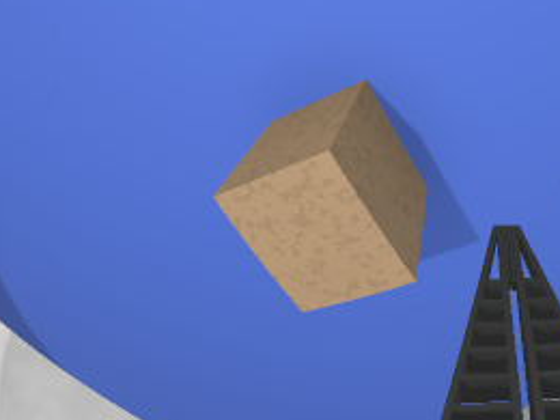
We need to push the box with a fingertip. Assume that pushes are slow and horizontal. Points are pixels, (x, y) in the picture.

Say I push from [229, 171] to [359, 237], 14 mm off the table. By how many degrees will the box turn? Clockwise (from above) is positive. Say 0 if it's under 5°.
-28
